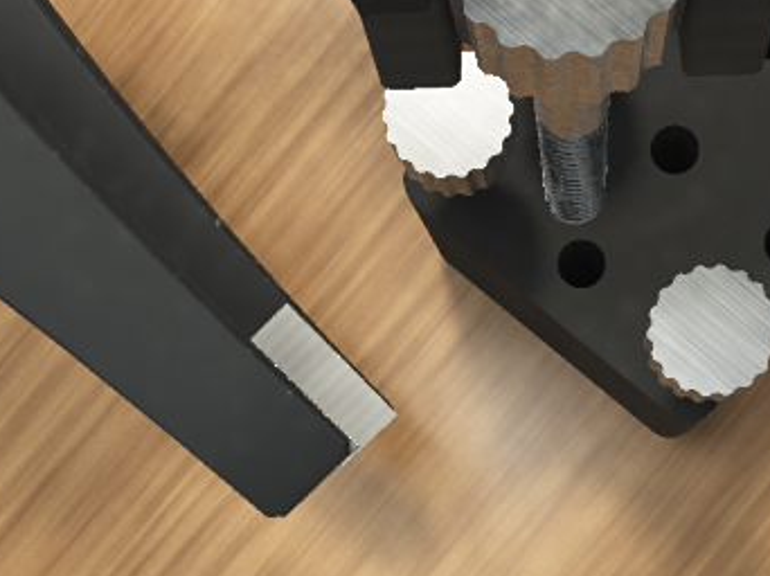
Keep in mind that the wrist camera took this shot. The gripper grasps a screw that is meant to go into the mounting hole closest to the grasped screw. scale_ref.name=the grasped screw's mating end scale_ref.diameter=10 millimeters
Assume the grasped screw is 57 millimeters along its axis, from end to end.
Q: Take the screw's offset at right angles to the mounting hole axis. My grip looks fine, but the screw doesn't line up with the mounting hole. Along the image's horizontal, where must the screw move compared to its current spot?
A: To the right of it.
